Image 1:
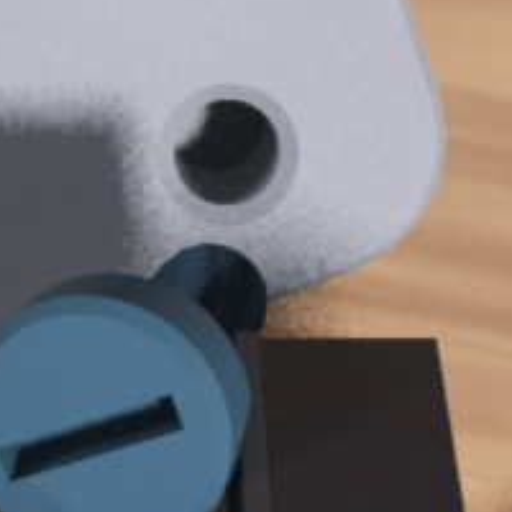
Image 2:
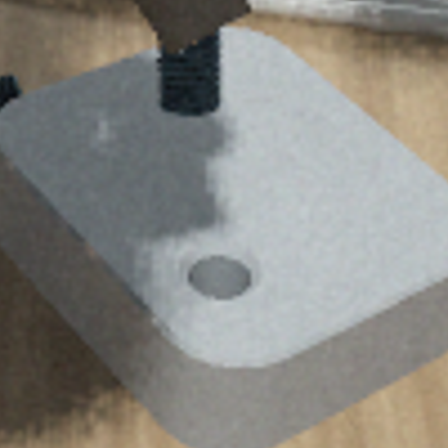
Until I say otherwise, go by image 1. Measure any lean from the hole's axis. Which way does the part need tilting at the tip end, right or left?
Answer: Left
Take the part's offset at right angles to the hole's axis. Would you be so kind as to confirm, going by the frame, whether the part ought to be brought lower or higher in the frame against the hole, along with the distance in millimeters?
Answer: Higher, 4.9 mm
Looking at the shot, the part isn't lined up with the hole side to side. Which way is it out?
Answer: Left
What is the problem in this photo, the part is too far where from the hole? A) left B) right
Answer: A
